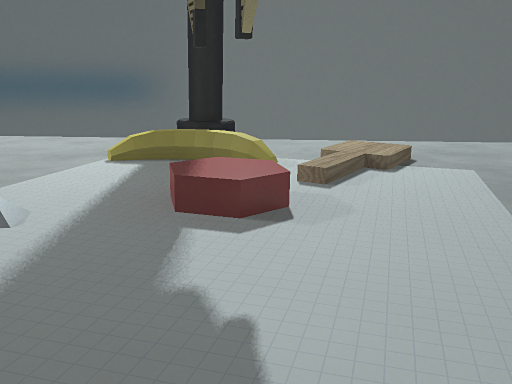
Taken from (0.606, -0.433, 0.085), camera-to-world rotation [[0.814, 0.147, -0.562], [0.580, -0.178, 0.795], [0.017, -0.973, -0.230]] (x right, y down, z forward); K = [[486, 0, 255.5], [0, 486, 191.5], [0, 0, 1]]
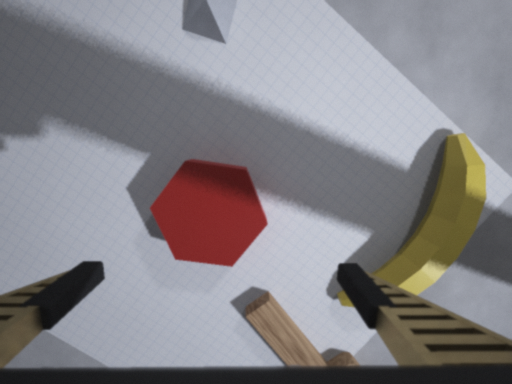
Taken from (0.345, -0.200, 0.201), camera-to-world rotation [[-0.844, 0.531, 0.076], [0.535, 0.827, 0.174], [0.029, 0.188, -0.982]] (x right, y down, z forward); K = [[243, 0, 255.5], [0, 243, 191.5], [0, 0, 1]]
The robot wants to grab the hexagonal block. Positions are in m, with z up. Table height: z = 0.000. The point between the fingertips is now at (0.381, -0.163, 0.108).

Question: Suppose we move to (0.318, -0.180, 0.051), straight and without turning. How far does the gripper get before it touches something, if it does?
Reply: All the way

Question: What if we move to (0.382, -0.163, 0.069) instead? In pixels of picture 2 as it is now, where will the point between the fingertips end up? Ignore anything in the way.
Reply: (228, 237)

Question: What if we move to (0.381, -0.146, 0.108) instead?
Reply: (245, 302)

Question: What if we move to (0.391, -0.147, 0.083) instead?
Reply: (230, 280)

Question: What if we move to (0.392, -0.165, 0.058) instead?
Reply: (213, 236)

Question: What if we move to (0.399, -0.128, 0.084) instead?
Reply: (235, 316)

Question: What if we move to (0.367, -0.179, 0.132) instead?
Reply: (225, 247)

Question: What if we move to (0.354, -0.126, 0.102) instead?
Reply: (319, 296)
